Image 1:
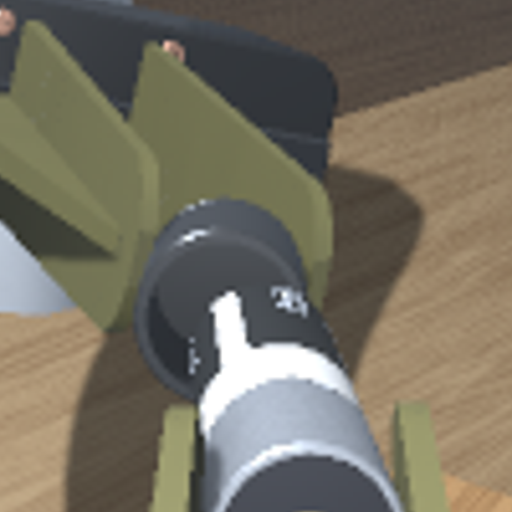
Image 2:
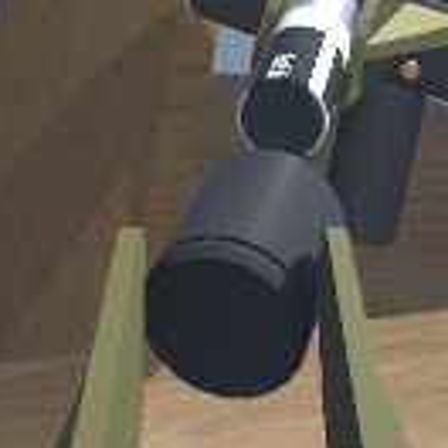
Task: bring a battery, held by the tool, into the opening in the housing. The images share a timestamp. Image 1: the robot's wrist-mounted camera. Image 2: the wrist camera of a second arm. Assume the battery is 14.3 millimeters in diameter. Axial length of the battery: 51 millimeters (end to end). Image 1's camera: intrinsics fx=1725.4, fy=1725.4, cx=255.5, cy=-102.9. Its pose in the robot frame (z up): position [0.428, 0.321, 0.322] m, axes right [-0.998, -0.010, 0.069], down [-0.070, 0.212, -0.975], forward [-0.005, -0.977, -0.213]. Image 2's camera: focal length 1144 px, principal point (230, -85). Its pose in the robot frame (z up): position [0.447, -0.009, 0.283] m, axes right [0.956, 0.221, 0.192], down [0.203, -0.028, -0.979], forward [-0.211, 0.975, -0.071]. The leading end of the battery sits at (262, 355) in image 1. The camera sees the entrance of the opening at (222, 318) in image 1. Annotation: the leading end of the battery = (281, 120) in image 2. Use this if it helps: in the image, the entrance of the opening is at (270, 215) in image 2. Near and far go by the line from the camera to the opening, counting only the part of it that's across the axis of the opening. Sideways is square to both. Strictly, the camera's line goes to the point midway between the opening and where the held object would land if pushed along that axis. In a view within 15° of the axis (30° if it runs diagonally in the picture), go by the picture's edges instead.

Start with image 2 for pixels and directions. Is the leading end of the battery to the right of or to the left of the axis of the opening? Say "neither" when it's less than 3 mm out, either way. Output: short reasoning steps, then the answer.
Tip at (281, 120), opening at (270, 215)
Gap along the axis ≈ 23.9 mm
Pushed straight in, it lands at (242, 196)
Its miss has a component of 33.6 px to the left
Scale that way ≈ 7.52 px/mm
Offset = 33.6 / 7.52 = 4.5 mm
Answer: left
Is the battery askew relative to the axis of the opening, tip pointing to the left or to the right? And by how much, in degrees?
right, 3°
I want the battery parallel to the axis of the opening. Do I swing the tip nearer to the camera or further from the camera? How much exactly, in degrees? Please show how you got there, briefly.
Tip at (281, 120)
50 mm back along its center line: (322, 13)
If it were straight, that would be at (337, 9)
The difference has a component of 9.7 px further from the camera
At about 4.74 px/mm, that's 9.7 / 4.74 = 2.0 mm
Its back end leans asin(2.0 / 50) = 2° that way, so its tip points nearer to the camera
Answer: further, 2°
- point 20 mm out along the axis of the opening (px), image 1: (219, 360)
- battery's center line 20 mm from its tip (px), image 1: (277, 416)
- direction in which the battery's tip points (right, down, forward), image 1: [-0.06, 0.00, 1.00]
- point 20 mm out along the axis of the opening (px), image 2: (300, 148)
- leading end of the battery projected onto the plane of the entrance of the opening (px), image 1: (260, 305)
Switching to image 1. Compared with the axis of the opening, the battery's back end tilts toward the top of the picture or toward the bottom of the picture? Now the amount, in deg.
down, 2°
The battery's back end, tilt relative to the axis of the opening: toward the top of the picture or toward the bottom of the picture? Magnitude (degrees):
down, 2°
